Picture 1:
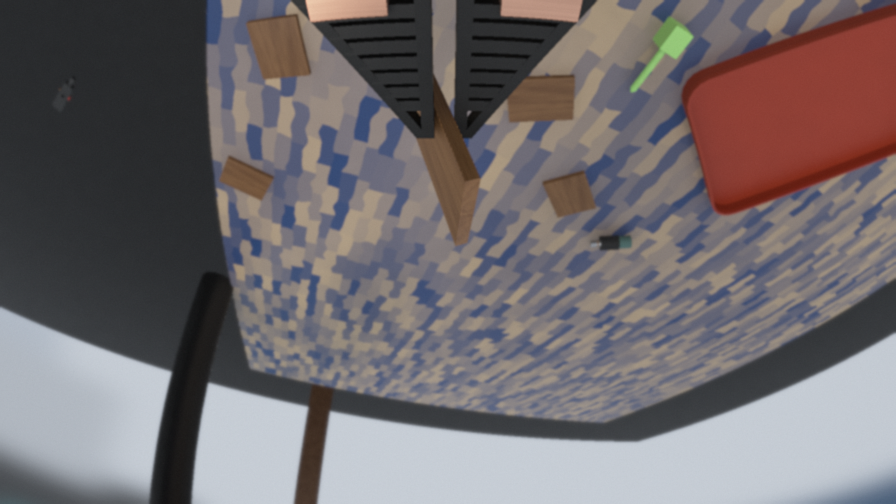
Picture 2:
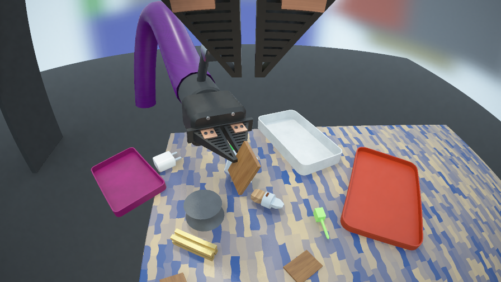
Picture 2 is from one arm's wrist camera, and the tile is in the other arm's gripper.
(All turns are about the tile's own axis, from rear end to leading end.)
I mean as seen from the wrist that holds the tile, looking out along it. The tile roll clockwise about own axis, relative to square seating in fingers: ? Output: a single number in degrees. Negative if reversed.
-18
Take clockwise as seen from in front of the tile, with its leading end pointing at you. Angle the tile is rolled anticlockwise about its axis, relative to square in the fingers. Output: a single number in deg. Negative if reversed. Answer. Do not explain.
-18
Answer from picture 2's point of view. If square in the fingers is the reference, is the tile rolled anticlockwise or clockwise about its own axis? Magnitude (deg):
Clockwise, 18°
